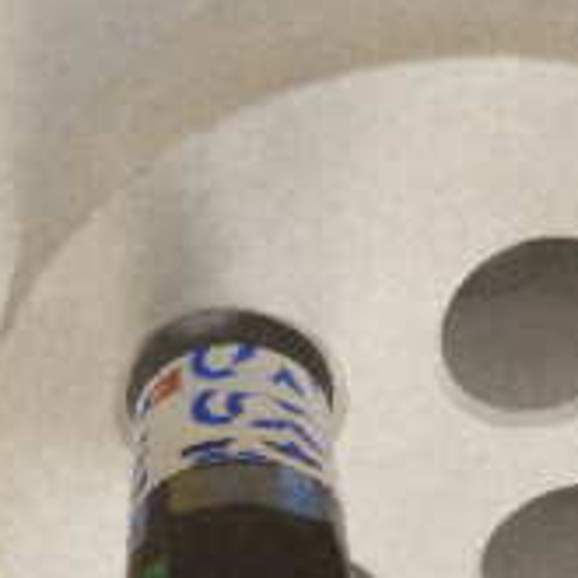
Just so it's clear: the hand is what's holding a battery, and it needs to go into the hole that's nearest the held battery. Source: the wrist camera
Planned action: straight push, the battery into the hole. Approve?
Yes. It's lined up and straight, so slide it straight in.

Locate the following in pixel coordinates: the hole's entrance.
[230, 406]

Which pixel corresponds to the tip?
[231, 423]

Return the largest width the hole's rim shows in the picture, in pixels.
209 px

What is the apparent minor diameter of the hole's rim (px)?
168 px

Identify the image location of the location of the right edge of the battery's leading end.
[329, 418]

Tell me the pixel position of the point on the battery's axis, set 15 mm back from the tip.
[235, 496]

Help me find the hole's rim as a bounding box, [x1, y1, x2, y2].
[126, 318, 335, 486]

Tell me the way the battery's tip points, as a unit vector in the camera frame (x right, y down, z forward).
[-0.03, -0.36, 0.93]

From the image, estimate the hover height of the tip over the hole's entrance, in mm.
3.9 mm

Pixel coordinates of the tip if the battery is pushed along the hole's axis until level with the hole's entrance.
[230, 406]

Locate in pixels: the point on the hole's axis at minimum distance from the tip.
[231, 423]
